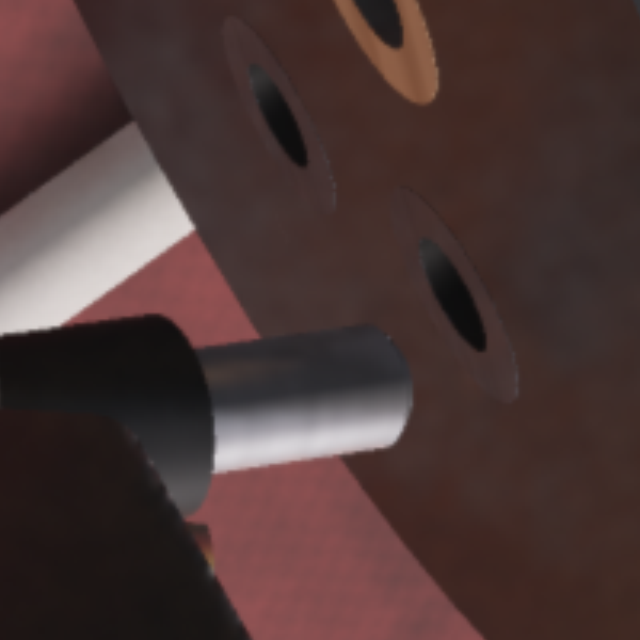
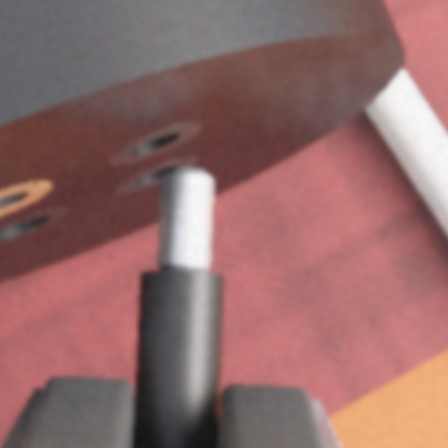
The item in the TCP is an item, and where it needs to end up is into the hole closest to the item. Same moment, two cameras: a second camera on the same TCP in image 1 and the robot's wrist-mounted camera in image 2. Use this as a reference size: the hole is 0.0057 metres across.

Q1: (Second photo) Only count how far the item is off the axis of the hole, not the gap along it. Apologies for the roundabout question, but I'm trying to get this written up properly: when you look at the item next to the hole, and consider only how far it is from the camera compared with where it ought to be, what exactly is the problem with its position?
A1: It's too close to the camera
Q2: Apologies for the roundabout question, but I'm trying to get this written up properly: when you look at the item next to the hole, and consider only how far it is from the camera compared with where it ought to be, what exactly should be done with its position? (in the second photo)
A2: Move it farther from the camera
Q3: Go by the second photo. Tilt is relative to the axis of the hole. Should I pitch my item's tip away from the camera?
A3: No.
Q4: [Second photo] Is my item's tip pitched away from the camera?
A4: Yes.
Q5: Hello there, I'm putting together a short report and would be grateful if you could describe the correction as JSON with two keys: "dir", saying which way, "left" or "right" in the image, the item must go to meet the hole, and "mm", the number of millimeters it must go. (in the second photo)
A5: {"dir": "left", "mm": 2}
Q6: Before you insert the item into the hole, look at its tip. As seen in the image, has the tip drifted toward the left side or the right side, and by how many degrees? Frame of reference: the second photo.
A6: The right side, 23.9 degrees
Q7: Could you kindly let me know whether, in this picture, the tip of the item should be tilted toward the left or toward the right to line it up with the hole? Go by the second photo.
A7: The tip should be tilted toward the left.
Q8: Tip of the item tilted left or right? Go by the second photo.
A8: Right
